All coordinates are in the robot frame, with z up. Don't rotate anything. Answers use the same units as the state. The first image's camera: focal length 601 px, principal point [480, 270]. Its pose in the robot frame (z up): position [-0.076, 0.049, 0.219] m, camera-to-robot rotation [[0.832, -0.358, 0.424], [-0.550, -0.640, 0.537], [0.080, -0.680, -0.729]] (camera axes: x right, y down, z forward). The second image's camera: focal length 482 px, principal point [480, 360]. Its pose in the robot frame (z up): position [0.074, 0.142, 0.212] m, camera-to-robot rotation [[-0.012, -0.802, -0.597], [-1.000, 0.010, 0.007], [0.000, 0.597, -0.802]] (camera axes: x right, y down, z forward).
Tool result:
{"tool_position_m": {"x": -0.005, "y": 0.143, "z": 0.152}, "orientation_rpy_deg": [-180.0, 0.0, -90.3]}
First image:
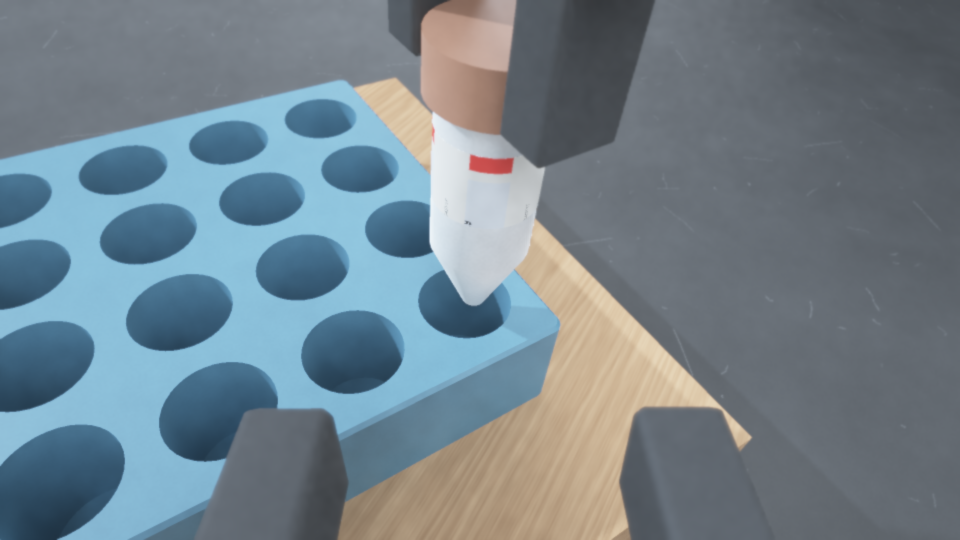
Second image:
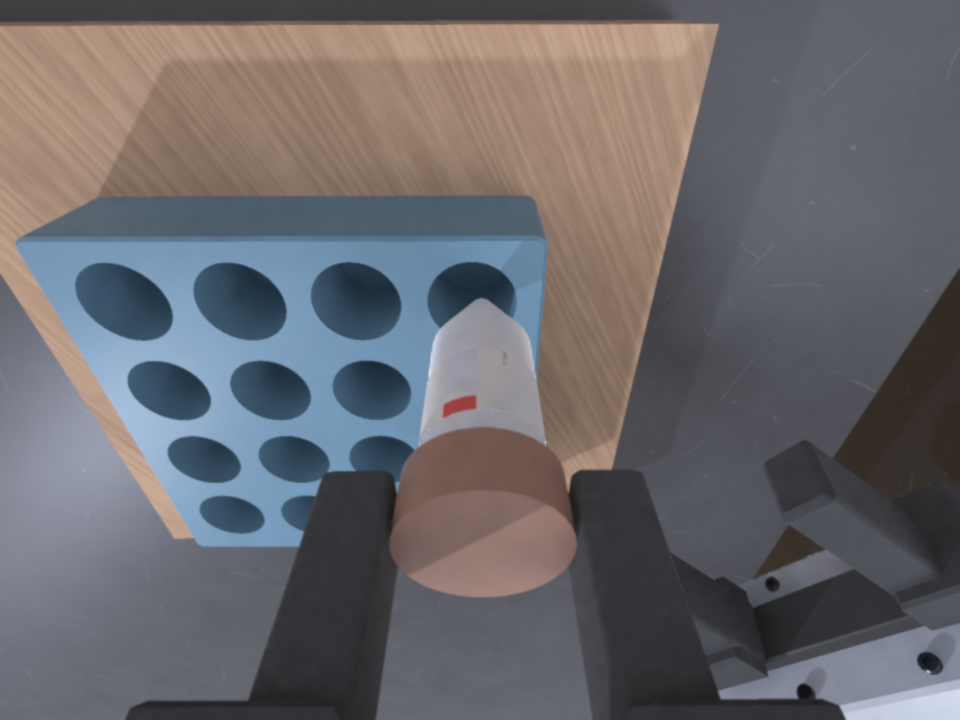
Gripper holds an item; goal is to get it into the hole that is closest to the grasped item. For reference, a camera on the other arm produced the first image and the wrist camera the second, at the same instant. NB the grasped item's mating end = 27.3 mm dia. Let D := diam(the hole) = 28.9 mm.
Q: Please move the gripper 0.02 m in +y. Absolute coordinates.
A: {"x": -0.005, "y": 0.163, "z": 0.152}
